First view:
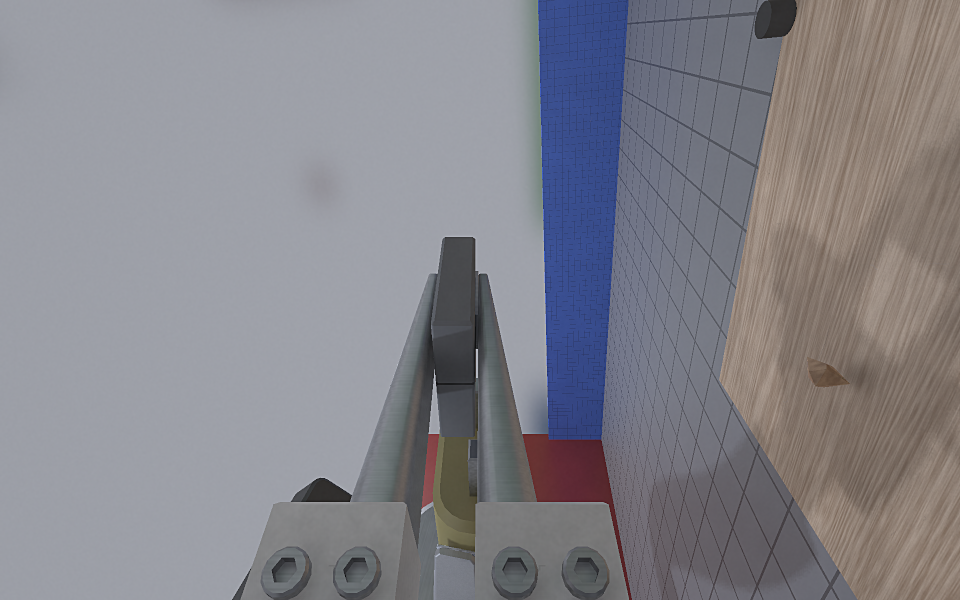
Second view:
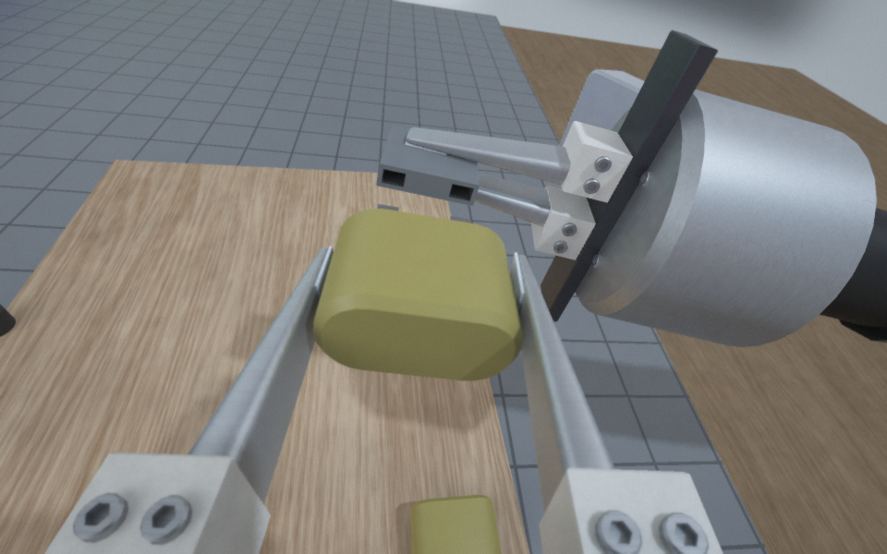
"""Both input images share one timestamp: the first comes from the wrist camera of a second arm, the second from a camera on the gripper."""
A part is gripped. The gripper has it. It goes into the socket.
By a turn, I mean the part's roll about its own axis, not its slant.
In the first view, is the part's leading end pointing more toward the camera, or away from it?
Toward
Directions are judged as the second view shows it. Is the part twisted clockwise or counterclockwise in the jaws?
Clockwise
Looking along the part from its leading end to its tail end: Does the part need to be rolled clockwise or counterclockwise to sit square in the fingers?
Clockwise
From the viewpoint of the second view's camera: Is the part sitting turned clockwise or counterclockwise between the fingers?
Clockwise
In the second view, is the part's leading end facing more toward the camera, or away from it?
Away
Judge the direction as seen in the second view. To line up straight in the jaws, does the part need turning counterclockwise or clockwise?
Counterclockwise
